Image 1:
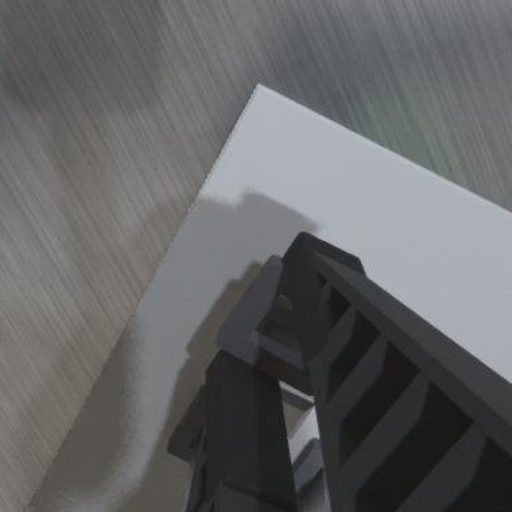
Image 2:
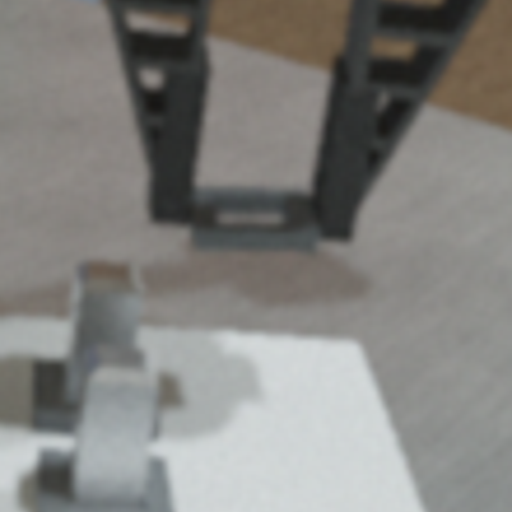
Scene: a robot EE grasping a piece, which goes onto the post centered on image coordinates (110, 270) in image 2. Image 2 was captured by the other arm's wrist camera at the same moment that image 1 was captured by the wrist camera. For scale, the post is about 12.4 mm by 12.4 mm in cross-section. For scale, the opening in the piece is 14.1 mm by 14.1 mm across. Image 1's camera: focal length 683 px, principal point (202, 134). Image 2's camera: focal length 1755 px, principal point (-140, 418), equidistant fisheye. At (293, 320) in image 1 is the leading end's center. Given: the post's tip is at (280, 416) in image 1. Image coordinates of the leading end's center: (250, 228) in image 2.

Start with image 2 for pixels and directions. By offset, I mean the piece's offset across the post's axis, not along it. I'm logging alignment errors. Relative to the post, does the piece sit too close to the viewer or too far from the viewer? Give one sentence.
It sits too far from the viewer.
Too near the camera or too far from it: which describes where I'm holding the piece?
Too far from it.
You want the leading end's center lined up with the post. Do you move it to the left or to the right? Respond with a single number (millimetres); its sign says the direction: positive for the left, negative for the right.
26.4
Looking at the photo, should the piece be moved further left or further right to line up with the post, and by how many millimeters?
Further left, 26.4 mm
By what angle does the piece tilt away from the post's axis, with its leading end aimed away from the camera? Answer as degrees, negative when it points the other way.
-1
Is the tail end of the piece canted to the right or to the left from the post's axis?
left
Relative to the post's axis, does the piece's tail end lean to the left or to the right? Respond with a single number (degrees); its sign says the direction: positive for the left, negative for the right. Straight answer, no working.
5
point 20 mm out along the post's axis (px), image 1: (281, 483)
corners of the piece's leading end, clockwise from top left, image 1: (272, 251), (374, 308), (312, 384), (216, 331)
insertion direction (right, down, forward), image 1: [0.10, -0.32, 0.94]
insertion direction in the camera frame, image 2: [-0.04, 0.87, 0.50]
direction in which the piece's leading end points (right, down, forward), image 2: [0.04, 0.88, 0.46]
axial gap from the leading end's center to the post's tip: 6.1 mm
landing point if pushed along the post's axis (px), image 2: (246, 256)
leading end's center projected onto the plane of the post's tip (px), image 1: (292, 305)
